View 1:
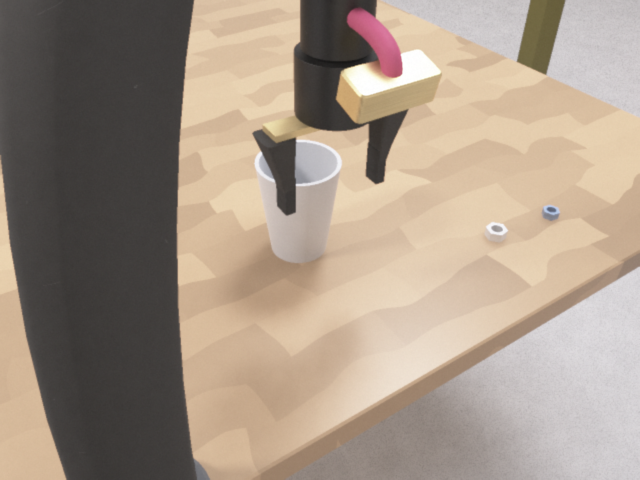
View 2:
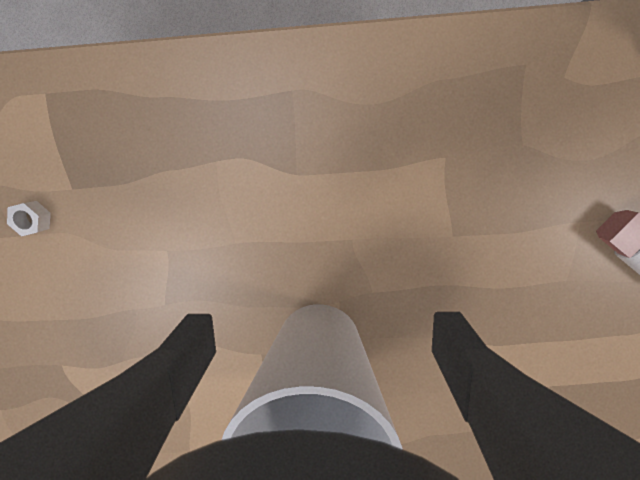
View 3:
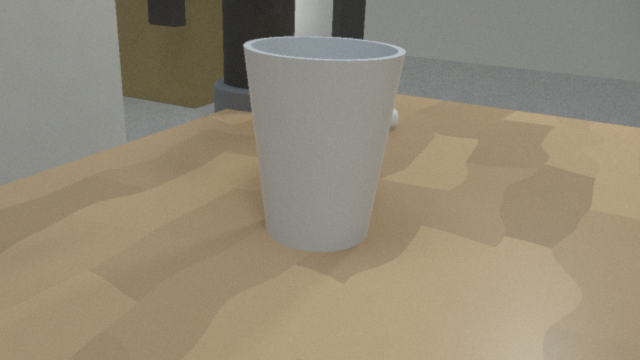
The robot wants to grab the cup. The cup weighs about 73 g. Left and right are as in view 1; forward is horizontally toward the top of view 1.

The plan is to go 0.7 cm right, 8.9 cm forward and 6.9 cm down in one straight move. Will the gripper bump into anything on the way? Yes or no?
Yes
